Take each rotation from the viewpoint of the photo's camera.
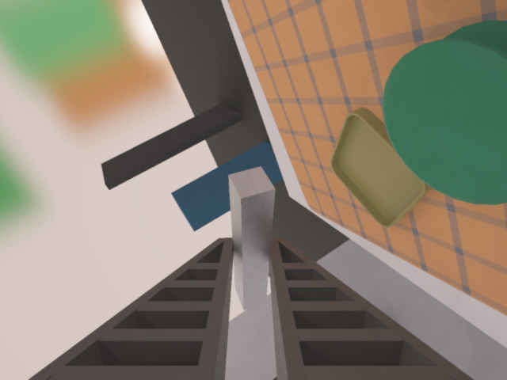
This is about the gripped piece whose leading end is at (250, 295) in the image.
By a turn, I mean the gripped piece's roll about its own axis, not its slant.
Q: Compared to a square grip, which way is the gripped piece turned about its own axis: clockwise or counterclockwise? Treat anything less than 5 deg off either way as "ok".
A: counterclockwise
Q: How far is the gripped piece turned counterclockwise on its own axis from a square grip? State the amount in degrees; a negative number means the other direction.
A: +22
